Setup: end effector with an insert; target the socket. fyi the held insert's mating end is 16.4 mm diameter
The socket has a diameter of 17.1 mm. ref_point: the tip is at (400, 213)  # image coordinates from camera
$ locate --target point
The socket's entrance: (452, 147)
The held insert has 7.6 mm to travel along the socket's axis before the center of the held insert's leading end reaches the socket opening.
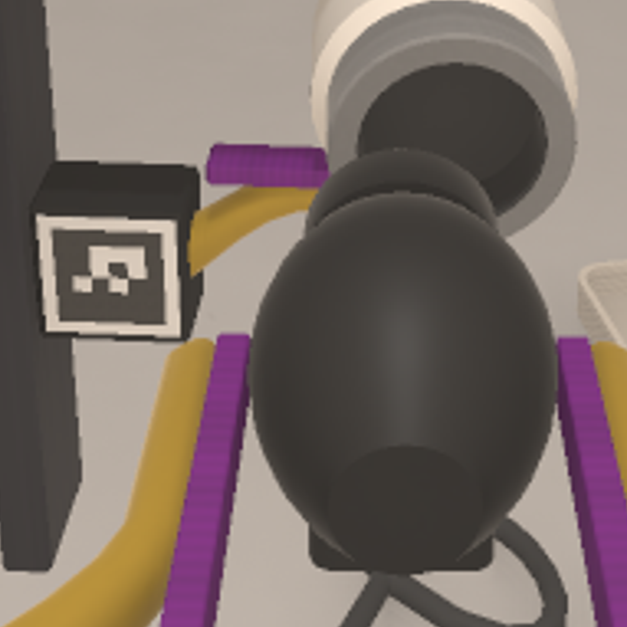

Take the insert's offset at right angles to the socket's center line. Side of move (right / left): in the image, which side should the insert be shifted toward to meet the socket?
Right
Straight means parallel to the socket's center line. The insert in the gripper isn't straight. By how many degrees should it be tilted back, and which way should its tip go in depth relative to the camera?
5°, tip toward the camera
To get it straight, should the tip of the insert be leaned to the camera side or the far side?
Lean it 5° to the camera side.
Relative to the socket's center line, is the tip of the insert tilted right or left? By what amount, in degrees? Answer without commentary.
2° right
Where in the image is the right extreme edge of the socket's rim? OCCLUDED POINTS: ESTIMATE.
(544, 136)
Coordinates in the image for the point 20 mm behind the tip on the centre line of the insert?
(402, 357)
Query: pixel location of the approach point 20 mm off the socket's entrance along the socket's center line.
(474, 287)
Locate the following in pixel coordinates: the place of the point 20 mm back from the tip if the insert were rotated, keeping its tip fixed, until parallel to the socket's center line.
(414, 375)
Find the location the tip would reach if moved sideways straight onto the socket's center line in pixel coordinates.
(460, 195)
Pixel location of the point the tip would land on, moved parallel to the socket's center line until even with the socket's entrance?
(396, 164)
